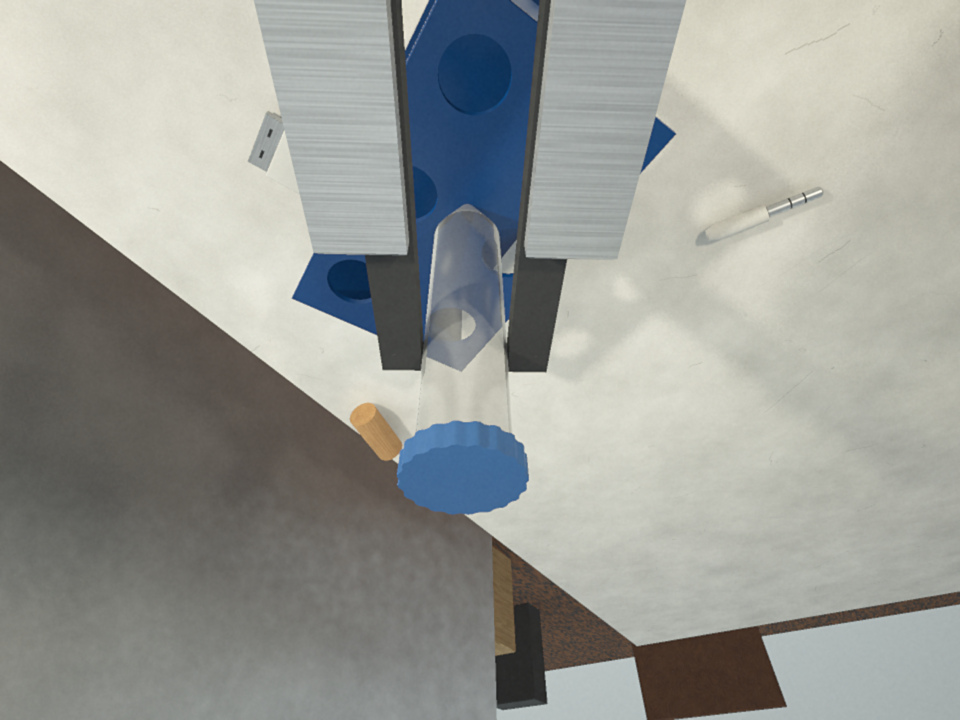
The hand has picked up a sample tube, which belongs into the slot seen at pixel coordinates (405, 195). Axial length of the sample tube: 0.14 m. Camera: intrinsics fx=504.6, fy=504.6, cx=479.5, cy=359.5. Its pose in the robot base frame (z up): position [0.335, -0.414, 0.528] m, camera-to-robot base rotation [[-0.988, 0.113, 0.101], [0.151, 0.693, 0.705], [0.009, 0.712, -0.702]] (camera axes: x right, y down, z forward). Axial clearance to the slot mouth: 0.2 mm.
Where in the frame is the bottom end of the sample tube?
(467, 211)

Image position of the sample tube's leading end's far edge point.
(466, 217)

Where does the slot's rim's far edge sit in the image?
(404, 222)

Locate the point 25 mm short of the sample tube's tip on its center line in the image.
(466, 241)

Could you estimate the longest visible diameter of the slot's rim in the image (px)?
65

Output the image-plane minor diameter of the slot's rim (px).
57

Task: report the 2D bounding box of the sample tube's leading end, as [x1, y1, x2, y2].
[459, 204, 474, 217]

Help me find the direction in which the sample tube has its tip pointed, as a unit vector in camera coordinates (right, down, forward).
[-0.01, -0.71, 0.70]

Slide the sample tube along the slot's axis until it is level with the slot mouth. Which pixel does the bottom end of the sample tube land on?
(467, 210)

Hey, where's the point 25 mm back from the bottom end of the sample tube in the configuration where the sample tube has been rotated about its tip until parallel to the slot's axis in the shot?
(466, 241)

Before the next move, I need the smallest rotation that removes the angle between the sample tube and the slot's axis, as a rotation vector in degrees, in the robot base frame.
[0, 0, 0]

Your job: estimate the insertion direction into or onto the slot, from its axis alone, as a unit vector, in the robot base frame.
[0.00, 0.00, -1.00]

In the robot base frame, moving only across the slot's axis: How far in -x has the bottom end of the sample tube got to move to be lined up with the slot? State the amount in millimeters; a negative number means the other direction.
-25.6

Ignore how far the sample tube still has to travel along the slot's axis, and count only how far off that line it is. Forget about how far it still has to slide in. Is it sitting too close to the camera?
No

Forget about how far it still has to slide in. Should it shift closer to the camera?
Yes
